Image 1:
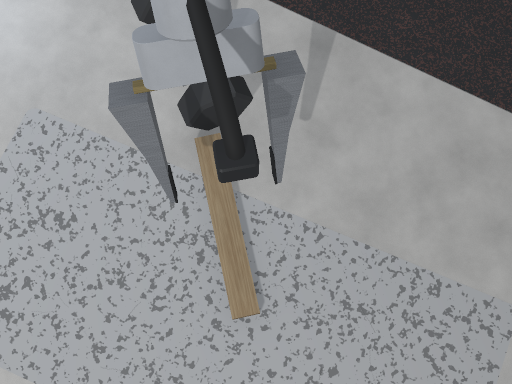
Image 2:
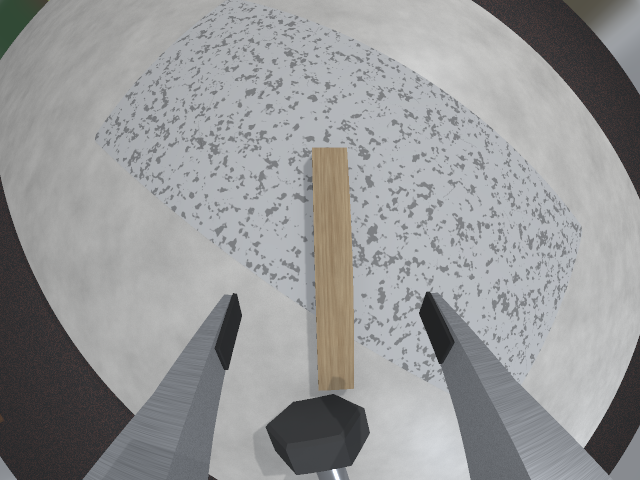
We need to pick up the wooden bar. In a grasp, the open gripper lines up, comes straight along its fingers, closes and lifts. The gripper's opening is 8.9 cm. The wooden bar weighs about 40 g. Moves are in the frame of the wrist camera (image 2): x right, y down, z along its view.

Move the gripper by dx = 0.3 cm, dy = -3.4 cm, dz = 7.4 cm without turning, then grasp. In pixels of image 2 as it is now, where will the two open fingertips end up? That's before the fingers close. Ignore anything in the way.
(272, 235) and (390, 235)

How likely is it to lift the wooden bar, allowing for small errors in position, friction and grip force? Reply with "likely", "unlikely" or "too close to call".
likely

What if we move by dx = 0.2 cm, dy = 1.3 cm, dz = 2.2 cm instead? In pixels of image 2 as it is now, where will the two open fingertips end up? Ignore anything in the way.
(255, 318) and (410, 316)

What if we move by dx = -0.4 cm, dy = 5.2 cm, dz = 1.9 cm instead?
(248, 379) and (396, 376)
